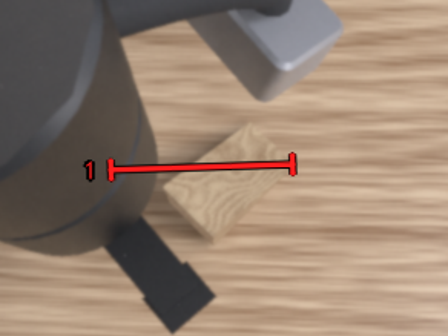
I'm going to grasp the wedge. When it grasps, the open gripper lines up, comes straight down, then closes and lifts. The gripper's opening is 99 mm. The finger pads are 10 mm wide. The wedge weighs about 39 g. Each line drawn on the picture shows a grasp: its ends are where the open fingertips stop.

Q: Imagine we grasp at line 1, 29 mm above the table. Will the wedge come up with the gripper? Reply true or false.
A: false
